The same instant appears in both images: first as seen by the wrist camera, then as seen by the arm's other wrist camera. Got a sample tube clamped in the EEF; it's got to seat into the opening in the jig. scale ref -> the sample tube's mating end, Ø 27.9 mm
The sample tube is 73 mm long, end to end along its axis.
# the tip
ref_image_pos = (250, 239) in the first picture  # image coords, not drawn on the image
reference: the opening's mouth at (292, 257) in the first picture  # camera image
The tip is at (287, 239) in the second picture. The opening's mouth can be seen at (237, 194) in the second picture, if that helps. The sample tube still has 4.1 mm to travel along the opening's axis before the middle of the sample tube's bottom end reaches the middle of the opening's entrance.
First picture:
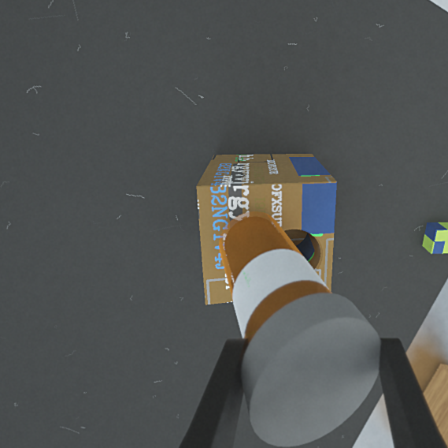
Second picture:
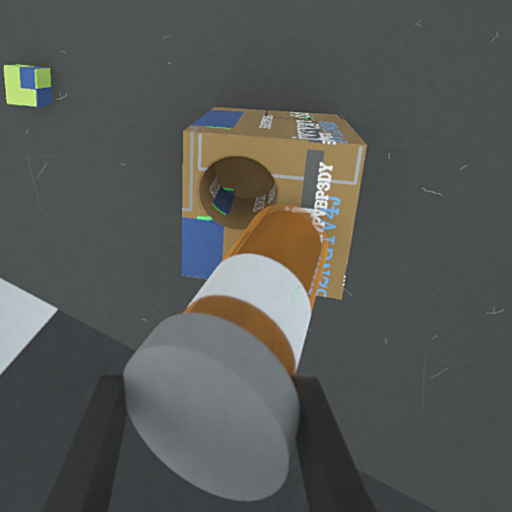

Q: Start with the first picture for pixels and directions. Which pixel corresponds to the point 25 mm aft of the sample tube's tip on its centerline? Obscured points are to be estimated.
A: (265, 269)

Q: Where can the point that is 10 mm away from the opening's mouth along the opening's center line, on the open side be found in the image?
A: (294, 269)

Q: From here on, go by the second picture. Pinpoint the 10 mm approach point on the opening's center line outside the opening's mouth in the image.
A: (233, 205)

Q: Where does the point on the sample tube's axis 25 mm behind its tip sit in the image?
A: (268, 278)

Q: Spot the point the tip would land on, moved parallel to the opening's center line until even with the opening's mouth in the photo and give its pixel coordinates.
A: (287, 233)

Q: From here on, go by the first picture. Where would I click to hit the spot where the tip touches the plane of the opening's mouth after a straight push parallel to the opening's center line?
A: (250, 235)

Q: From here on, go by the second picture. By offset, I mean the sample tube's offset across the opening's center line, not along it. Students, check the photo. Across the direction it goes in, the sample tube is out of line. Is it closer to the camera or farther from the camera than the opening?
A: Farther

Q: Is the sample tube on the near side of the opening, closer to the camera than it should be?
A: No

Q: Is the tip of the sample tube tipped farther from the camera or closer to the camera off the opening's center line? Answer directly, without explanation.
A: Closer

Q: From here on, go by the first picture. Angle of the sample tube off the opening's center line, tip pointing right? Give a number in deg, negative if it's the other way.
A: -13
